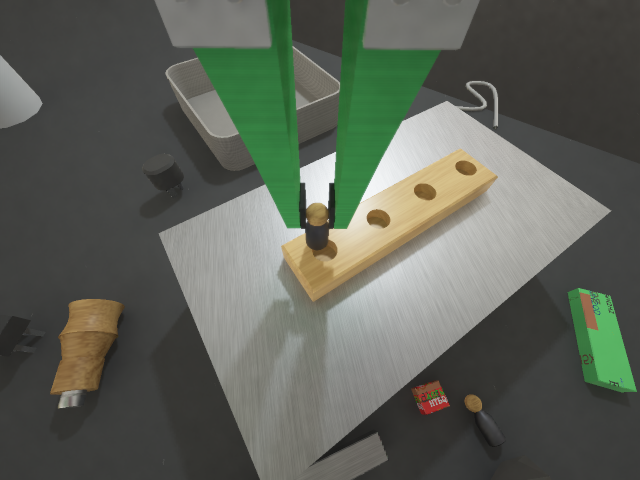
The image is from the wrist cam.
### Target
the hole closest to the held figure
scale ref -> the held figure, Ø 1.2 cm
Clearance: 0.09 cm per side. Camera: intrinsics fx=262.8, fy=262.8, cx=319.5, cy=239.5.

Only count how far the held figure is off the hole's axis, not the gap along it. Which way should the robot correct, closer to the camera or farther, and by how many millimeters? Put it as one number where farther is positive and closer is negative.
-3.0 mm
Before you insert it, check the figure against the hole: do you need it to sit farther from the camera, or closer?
Closer
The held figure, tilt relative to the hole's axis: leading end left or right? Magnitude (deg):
0.2 degrees left
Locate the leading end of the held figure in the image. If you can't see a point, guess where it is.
(317, 240)
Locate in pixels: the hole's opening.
(324, 249)
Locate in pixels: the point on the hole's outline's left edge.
(312, 249)
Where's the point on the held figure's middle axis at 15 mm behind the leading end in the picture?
(317, 225)
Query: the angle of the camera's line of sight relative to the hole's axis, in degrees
28.1
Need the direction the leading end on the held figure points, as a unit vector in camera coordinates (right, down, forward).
[-0.01, 0.50, 0.86]
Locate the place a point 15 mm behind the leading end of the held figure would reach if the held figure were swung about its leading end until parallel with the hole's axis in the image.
(317, 225)
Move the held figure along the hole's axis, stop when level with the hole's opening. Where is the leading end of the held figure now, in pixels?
(317, 244)
